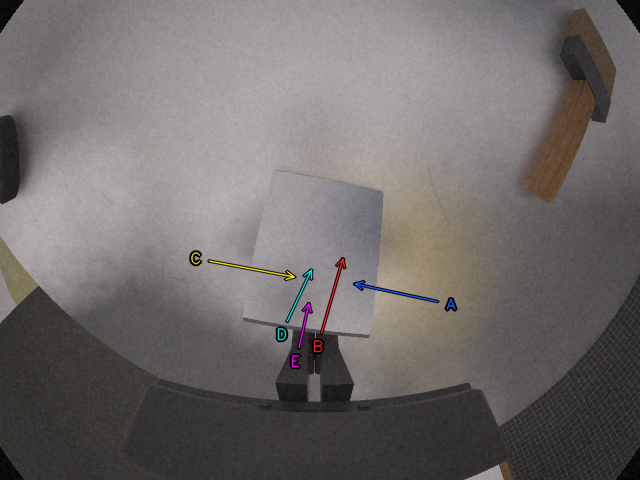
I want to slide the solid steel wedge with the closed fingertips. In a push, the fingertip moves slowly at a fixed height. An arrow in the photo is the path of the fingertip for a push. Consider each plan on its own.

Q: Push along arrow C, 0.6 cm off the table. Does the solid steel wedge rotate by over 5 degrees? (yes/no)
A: yes

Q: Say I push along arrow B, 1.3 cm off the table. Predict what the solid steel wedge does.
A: It slides, and turns counterclockwise by about 30° (seen from above).
